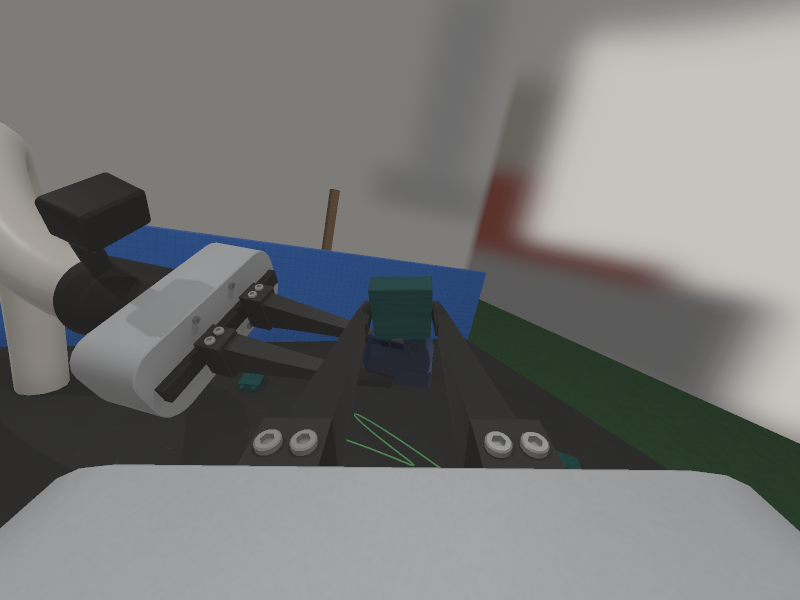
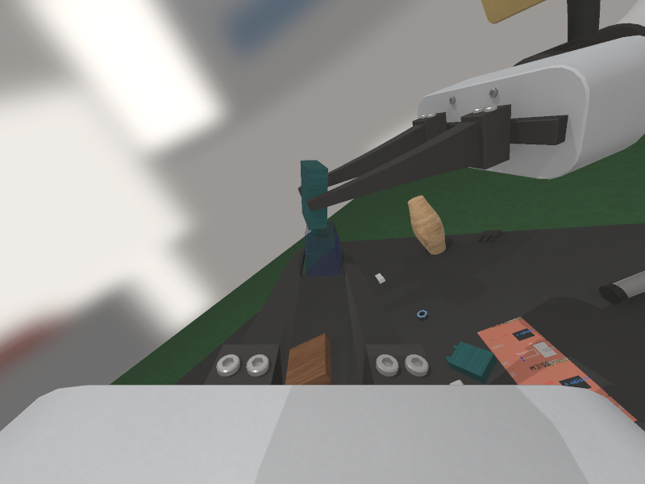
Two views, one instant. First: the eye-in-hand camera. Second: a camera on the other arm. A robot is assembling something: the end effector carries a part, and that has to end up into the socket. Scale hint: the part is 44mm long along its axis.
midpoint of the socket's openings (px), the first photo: (399, 345)
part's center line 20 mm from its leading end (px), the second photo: (313, 201)
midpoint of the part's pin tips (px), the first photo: (403, 338)
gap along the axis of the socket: 0.6 mm
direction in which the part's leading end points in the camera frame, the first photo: [0.04, 0.74, 0.67]
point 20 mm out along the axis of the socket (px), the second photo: (321, 202)
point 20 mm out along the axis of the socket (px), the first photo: (399, 322)
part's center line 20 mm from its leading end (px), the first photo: (402, 315)
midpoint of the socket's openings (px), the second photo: (321, 230)
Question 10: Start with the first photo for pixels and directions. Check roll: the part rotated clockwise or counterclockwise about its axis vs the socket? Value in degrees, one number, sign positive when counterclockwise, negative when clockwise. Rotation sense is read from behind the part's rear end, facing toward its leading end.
8
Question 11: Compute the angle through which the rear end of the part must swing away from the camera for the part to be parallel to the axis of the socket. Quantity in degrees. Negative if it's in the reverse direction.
0
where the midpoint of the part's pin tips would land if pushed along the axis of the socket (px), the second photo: (313, 230)
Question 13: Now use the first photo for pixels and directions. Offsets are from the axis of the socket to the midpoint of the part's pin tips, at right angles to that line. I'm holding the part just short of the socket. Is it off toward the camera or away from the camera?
It's off away from the camera.
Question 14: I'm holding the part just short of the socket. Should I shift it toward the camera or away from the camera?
I should shift it toward the camera.
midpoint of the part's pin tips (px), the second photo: (313, 229)
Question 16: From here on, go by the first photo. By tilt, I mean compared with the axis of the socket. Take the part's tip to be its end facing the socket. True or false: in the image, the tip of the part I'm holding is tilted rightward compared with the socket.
True
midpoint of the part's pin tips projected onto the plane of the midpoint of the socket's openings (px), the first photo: (403, 339)
